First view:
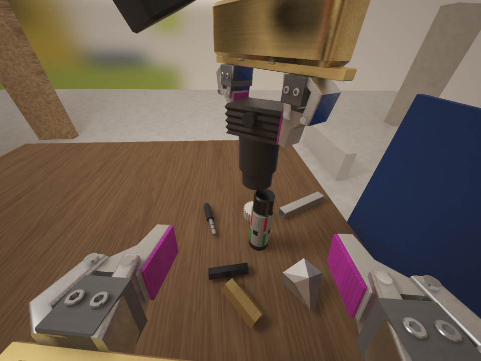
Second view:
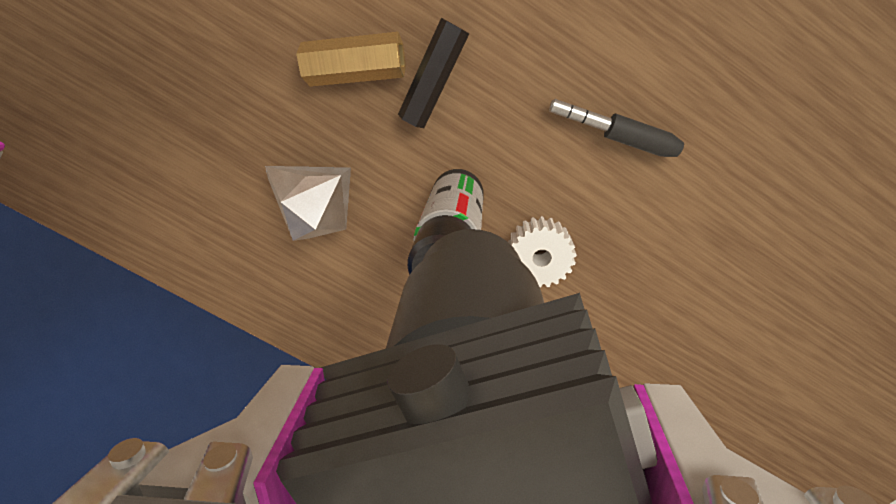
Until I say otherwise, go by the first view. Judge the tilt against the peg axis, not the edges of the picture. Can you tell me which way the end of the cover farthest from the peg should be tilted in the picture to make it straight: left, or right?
Right

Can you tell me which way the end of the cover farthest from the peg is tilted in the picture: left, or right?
Left

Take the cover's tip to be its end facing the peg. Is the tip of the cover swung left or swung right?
It's swung right.

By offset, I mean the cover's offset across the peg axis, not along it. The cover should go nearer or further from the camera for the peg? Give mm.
Nearer, 6 mm.

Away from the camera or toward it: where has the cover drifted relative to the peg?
Away from it

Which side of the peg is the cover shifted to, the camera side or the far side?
The far side, 6 mm.

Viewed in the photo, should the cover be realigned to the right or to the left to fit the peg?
Right

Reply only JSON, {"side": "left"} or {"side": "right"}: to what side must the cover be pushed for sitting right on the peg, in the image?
{"side": "right"}
